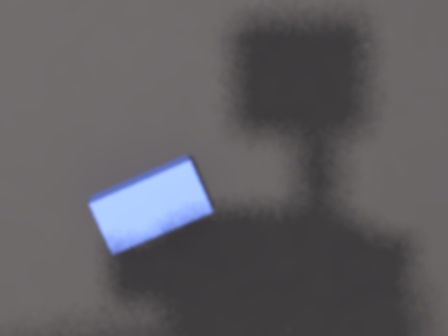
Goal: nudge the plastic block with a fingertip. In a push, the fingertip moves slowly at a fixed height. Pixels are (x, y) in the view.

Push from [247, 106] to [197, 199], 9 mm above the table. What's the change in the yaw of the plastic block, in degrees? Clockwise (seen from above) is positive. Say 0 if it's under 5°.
23
